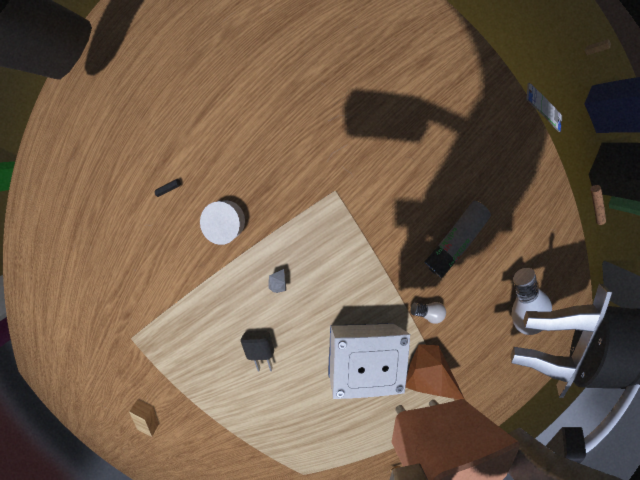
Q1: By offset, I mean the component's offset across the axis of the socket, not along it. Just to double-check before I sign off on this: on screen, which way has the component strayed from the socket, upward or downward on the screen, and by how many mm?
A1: Upward, 4.9 mm
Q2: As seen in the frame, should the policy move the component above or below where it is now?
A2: Below
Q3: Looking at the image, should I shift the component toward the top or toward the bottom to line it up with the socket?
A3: Shift it toward the bottom of the image.
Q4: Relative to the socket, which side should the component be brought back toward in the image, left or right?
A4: Left
